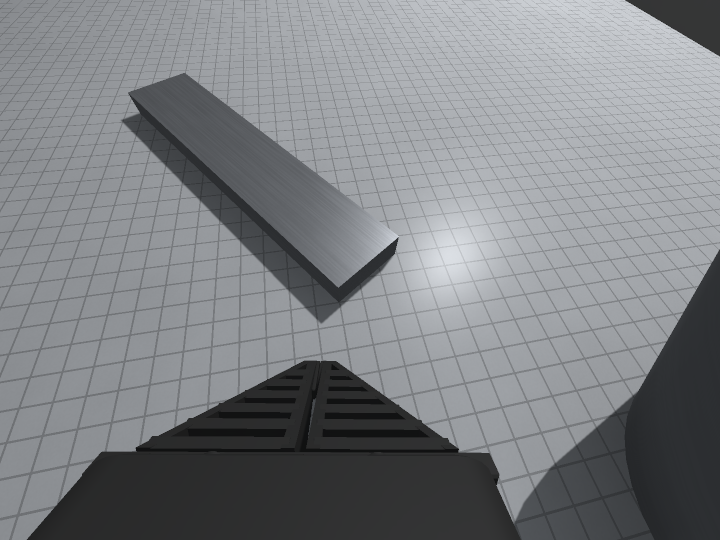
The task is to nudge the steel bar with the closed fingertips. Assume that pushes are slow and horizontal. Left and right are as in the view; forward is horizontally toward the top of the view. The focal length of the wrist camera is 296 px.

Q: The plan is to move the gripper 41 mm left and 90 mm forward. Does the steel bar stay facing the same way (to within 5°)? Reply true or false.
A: false

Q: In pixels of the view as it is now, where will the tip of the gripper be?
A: [255, 192]
